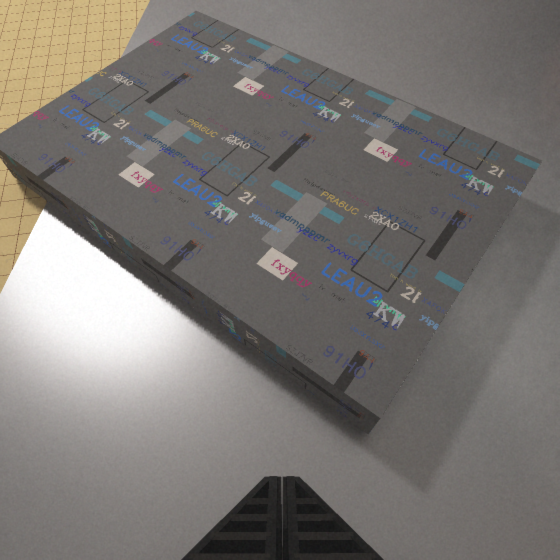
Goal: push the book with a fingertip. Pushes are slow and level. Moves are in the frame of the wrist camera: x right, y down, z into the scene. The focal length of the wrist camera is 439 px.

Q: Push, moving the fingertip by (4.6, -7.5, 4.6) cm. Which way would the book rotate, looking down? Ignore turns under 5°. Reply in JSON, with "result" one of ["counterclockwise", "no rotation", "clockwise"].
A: {"result": "counterclockwise"}

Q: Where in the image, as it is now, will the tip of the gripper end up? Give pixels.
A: (399, 250)
